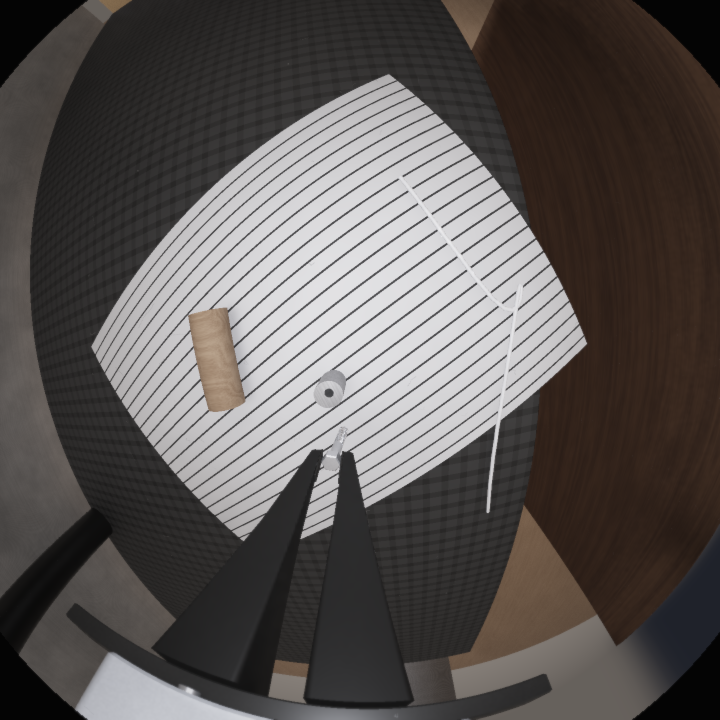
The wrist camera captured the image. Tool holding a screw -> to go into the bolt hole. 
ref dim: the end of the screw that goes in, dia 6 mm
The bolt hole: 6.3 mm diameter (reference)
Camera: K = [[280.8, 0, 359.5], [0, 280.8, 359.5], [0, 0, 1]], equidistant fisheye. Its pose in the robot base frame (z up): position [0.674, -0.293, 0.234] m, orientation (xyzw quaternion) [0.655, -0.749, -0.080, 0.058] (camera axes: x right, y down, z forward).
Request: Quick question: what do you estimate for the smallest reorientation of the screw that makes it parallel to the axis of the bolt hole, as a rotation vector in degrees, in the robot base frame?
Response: [5, -1, 0]
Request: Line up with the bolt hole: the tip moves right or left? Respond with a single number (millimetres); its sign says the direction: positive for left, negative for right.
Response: 15.7
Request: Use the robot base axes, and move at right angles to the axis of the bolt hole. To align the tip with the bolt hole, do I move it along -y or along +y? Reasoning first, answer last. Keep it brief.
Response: Move right ≈ -15.7 mm, along [-0.39, -0.92, 0.00]
Move to the far side ≈ -19.1 mm, along [-0.92, 0.39, 0.00]
y: -15.7 × -0.92 + -19.1 × 0.39 = 7.0 mm
Answer: +y
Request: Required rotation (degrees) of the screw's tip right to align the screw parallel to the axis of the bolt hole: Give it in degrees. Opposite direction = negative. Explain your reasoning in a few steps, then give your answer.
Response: Tip at [343, 430]
30 mm back along its center line: [335, 452]
If it were straight, that would be at [340, 453]
The difference has a component of 4.9 px left
At about 1.8 px/mm, that's 4.9 / 1.8 = 2.7 mm
Its tail end leans asin(2.7 / 30) = 5° that way, so its tip points right
Answer: -5
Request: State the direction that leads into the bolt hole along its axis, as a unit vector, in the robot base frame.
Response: [0.00, 0.00, -1.00]
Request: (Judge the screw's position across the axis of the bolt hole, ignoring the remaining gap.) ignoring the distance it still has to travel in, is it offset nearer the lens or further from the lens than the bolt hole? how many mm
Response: further from the lens, 19.1 mm
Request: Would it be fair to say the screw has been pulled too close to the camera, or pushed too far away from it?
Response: pushed
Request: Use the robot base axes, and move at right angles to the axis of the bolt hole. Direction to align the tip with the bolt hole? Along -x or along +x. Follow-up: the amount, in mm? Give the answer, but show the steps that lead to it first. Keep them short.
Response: Move right ≈ -15.7 mm, along [-0.39, -0.92, 0.00]
Move to the far side ≈ -19.1 mm, along [-0.92, 0.39, 0.00]
x: -15.7 × -0.39 + -19.1 × -0.92 = 23.7 mm
Answer: +x, 23.7 mm
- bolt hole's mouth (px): [329, 393]
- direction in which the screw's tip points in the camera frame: [0.11, -0.19, 0.97]
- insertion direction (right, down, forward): [0.02, -0.20, 0.98]
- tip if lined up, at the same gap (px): [327, 397]
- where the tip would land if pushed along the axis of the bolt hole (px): [344, 424]
